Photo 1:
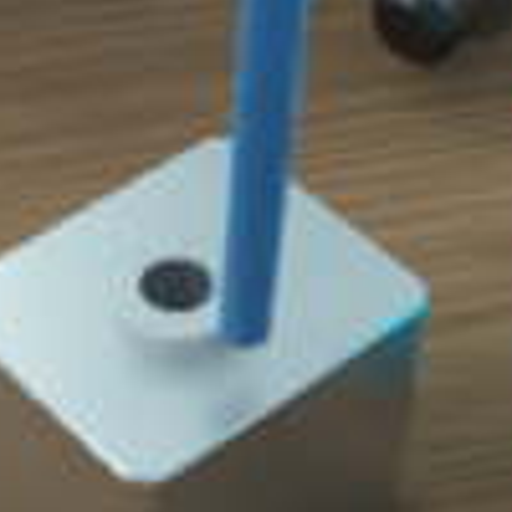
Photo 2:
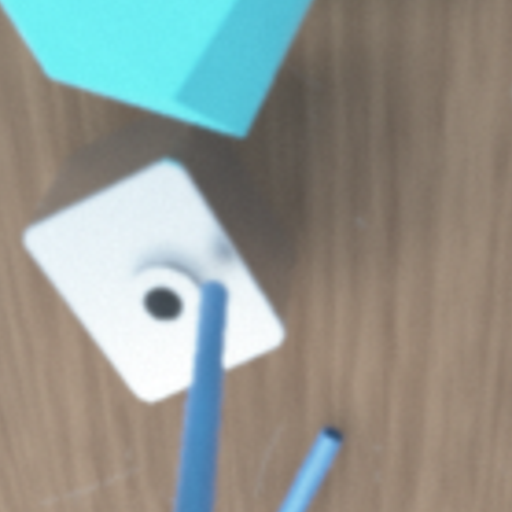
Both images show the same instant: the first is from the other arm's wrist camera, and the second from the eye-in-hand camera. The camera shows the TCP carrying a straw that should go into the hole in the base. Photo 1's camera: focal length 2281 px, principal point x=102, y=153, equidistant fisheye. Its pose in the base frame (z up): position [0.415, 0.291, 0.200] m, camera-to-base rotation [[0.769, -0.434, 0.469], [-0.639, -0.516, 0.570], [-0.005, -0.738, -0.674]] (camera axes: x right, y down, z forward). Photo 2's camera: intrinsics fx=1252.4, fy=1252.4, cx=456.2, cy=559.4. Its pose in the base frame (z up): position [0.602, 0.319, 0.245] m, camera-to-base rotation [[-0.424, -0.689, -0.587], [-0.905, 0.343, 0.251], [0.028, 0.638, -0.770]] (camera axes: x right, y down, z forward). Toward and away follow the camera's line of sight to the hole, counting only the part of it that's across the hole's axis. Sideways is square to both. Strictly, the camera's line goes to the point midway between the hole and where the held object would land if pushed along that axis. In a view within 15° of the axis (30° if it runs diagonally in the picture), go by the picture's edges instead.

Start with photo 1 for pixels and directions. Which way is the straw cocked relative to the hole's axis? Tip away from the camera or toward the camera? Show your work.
If it were straight, the straw would be seen about 43° from end-on
It's seen about 39° from end-on
Its back end leans 43 - 39 = 4° toward the camera, so its tip points away from the camera
Answer: away
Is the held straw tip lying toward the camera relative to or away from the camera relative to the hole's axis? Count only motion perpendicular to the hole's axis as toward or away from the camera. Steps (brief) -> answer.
Photo 1: tip at x=244, y=326, hole at x=176, y=284
Photo 2: tip at x=214, y=293, hole at x=163, y=304
Let g be the gap along the axis, d the offset away from photo 1's camera, and s the offset to the right in photo 1
s ≈ 6.8 mm
In photo 1 it looks -3.9 mm out along the axis: 0.7 g + 0.72 d - 0.02 s = -3.9
In photo 2 it looks 7.9 mm across the axis (right is positive): -1.0 d - 0.09 s = 7.9
Solving: g = 3.4 mm, d = -8.5 mm
Answer: toward
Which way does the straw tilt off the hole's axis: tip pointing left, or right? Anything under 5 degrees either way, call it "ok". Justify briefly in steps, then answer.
Tip at x=244, y=326
30 mm back along its center line: x=265, y=108
If it were straight, that would be at x=257, y=91
The difference has a component of 8.4 px right
At about 11.48 px/mm, that's 8.4 / 11.48 = 0.7 mm
Its back end leans asin(0.7 / 30) = 1° that way, so its tip points left
Answer: ok
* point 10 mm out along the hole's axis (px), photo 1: x=178, y=212
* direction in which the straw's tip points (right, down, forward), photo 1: [-0.02, 0.69, 0.73]
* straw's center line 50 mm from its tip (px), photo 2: x=199, y=451
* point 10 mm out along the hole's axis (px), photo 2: x=155, y=331
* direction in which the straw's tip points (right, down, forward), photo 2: [-0.10, -0.63, 0.77]
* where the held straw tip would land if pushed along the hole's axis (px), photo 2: x=216, y=285
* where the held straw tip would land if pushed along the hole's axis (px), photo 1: x=243, y=350
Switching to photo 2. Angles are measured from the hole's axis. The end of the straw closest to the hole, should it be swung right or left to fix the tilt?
It should be swung right.
